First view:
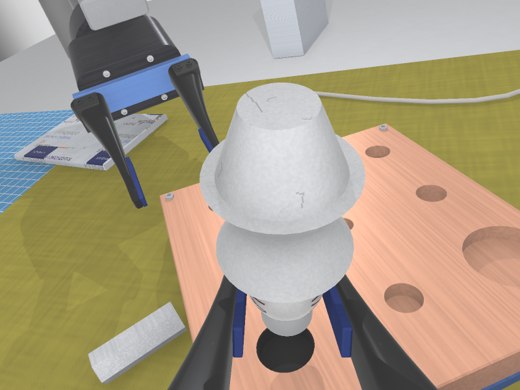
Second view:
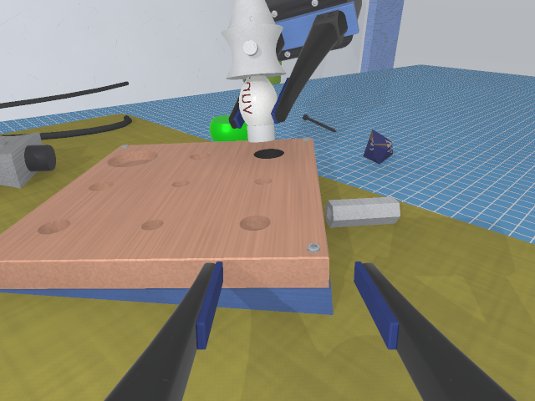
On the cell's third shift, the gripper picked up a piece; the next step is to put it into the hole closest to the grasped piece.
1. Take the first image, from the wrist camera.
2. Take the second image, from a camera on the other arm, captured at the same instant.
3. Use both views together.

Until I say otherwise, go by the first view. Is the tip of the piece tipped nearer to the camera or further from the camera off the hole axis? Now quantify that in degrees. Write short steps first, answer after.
If it were straight, the piece would be seen about 39° from end-on
It's seen about 28° from end-on
Its tail end leans 39 - 28 = 11° nearer to the camera, so its tip points further from the camera
Final answer: further, 11 degrees

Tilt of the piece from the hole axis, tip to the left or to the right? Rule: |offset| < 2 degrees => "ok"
left

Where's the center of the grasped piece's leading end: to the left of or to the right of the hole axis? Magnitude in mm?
right, 2.7 mm

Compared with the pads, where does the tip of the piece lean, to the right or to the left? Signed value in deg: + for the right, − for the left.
4

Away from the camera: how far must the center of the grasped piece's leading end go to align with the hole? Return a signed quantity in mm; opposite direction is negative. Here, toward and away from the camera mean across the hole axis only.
-4.9

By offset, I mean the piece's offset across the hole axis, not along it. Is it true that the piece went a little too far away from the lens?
Yes

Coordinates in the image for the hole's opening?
(285, 345)

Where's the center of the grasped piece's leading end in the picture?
(286, 313)

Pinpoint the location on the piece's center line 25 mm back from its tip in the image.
(285, 271)

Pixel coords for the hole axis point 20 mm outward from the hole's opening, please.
(276, 307)

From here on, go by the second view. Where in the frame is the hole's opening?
(268, 153)

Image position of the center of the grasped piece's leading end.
(261, 140)

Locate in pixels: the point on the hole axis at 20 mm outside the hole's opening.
(267, 123)

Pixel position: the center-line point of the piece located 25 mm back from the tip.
(258, 100)

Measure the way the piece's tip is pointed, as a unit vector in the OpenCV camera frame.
[0.08, 0.97, 0.25]

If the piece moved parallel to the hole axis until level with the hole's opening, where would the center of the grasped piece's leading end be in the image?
(262, 155)

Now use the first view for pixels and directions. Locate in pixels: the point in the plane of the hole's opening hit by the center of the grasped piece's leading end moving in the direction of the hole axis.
(290, 331)
